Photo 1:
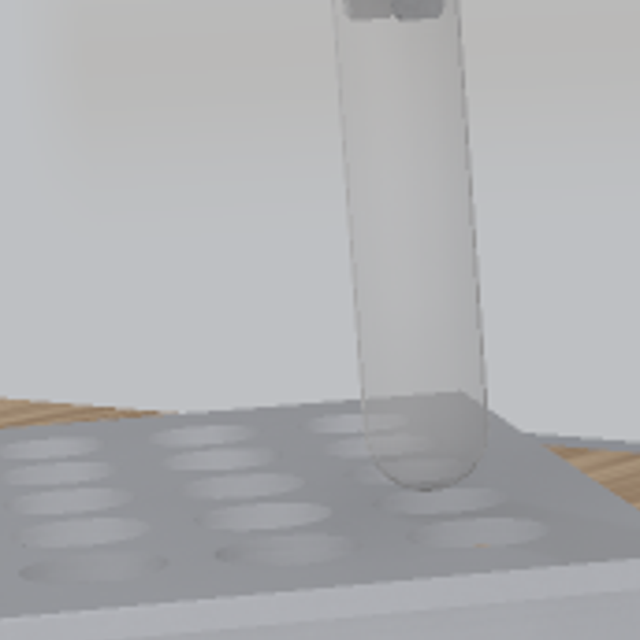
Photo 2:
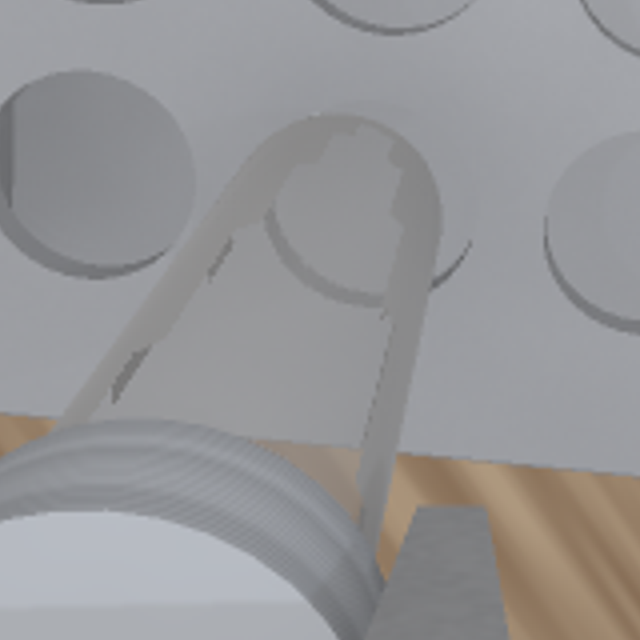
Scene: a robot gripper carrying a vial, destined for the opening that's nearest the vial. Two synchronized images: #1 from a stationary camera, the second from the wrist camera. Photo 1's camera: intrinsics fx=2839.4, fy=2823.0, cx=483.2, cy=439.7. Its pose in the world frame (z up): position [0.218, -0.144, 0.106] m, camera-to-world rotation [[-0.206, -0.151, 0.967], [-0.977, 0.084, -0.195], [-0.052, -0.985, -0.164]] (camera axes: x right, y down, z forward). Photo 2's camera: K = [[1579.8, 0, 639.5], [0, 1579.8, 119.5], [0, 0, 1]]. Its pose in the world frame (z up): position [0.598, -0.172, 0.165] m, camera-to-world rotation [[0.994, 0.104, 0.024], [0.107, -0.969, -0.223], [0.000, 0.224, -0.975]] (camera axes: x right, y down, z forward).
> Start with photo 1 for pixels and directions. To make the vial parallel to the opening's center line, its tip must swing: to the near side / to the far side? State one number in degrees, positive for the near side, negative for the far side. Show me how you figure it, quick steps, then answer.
If it were straight, the vial would be seen about 80° from end-on
It's seen about 83° from end-on
Its back end leans 83 - 80 = 3° to the far side, so its tip points to the near side
So: -3
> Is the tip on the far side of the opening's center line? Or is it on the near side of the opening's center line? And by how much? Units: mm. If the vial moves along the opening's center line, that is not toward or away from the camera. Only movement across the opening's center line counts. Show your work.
Photo 1: tip at (430,489), opening at (441,500)
Photo 2: tip at (348,191), opening at (370,205)
Let g be the gap along the axis, d the offset away from photo 1's camera, and s the offset to the right in photo 1
s ≈ -1.3 mm
In photo 1 it looks 1.5 mm out along the axis: 0.98 g + 0.18 d = 1.5
In photo 2 it looks -2.1 mm across the axis (right is positive): 0.97 d + 0.26 s = -2.1
Solving: g = 1.9 mm, d = -1.8 mm
So: near side, 1.8 mm
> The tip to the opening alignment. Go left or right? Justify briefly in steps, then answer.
Tip at (430,489), opening at (441,500)
Gap along the axis ≈ 1.8 mm
Pushed straight in, it lands at (431,503)
Its miss has a component of 9.9 px left
Scale that way ≈ 7.62 px/mm
Offset = 9.9 / 7.62 = 1.3 mm
So: right
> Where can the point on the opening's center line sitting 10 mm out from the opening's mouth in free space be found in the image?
(437,425)
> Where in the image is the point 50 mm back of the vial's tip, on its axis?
(403,108)
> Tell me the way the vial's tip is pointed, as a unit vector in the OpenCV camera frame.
[0.07, 0.99, 0.11]
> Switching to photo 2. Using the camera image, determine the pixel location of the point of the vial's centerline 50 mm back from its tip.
(235,450)
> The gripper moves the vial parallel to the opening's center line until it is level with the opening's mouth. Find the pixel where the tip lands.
(352,185)
